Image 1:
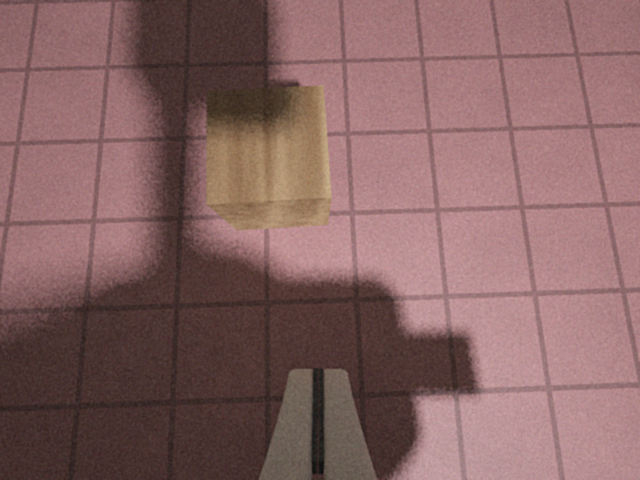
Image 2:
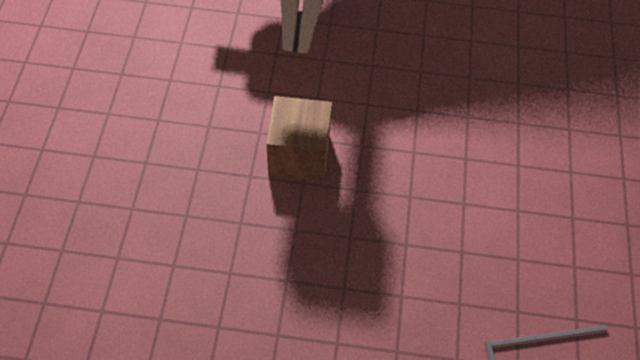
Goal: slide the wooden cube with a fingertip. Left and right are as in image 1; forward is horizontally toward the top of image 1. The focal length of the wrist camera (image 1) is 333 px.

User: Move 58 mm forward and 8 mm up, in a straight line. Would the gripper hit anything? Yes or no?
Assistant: Yes
